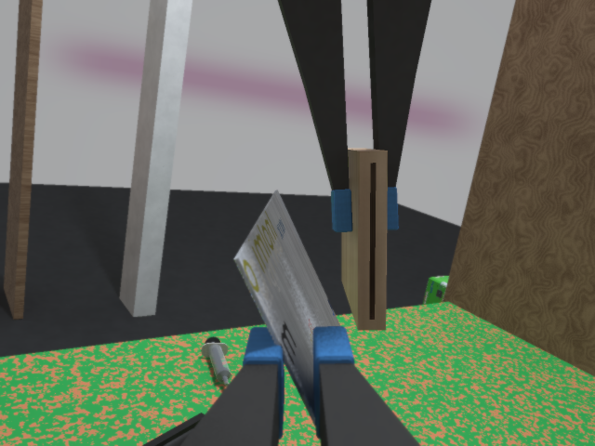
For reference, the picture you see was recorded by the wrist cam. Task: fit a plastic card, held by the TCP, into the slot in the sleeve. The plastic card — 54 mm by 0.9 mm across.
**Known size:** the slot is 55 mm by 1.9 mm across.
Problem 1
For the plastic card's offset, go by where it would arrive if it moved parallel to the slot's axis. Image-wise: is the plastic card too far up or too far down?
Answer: Too far down
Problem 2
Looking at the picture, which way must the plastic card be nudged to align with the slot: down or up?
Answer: Up
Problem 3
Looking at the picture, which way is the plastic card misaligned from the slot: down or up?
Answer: Down
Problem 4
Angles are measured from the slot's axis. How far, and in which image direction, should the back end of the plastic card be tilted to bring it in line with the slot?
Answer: 3° to the right
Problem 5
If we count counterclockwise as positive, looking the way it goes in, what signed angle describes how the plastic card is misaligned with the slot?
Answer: 24°
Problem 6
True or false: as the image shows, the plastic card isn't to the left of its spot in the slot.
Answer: False
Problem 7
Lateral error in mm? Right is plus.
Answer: -22 mm
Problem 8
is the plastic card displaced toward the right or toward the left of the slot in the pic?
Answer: toward the left
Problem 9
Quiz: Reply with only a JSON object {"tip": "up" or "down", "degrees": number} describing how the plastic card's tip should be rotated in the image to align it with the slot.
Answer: {"tip": "down", "degrees": 3}
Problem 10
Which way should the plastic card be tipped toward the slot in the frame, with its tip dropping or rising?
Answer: dropping
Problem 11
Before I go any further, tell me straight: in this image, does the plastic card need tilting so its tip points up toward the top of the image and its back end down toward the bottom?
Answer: No
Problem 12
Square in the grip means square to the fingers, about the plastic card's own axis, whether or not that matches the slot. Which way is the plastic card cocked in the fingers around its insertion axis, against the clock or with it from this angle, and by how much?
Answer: Against the clock, 24°
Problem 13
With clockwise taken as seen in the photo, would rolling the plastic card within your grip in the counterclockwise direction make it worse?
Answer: Yes
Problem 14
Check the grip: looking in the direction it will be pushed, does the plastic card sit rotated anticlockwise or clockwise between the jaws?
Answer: It sits rotated anticlockwise between the jaws.
